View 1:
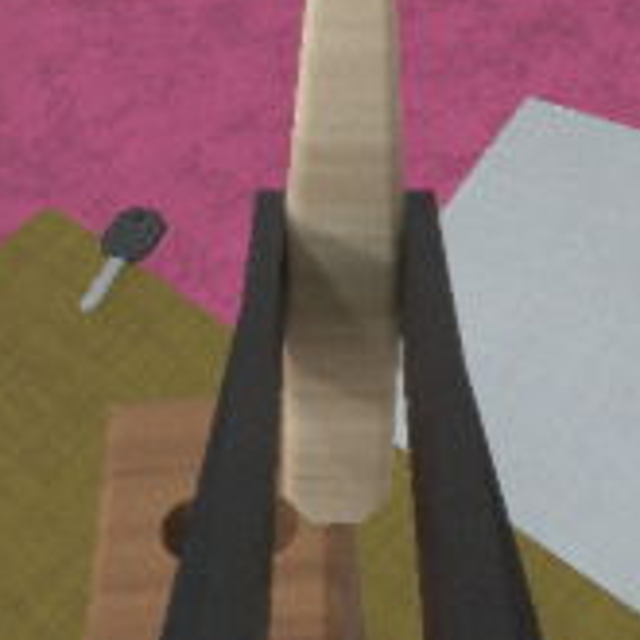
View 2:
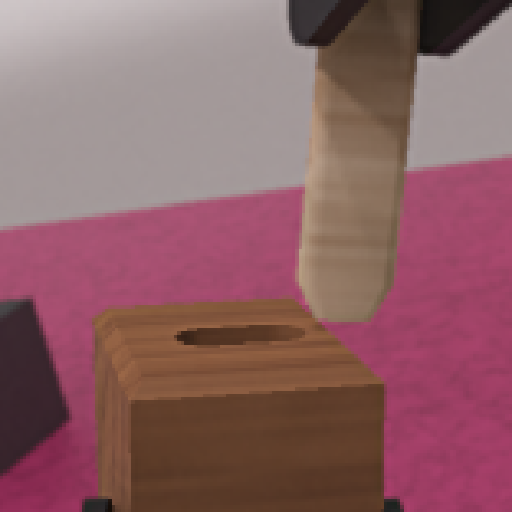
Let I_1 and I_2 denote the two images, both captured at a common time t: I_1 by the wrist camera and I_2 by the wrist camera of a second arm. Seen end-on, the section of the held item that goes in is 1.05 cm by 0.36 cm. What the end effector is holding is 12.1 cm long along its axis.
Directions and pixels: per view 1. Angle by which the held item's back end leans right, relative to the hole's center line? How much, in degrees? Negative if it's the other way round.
4.9
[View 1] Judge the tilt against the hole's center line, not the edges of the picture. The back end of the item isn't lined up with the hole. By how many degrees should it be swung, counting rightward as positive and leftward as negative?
-4.9°
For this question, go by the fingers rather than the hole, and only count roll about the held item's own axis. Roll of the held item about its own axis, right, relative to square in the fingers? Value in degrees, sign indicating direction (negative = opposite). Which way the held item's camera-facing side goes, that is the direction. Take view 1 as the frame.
0.0
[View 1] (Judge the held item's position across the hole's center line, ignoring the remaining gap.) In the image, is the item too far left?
No
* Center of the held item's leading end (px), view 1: [337, 514]
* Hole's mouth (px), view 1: [229, 526]
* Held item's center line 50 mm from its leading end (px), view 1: [347, 156]
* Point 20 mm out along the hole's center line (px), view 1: [205, 402]
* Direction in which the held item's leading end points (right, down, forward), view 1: [-0.04, 0.80, 0.60]
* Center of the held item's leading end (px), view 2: [341, 318]
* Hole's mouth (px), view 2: [240, 334]
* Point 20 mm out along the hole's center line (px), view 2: [239, 144]
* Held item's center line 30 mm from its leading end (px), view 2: [369, 31]
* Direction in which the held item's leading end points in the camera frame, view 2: [-0.08, 0.97, 0.22]
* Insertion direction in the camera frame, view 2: [0.01, 0.97, 0.24]
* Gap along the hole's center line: 1.1 mm
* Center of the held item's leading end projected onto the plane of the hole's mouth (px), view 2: [341, 328]
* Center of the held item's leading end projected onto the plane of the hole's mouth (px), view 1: [338, 520]
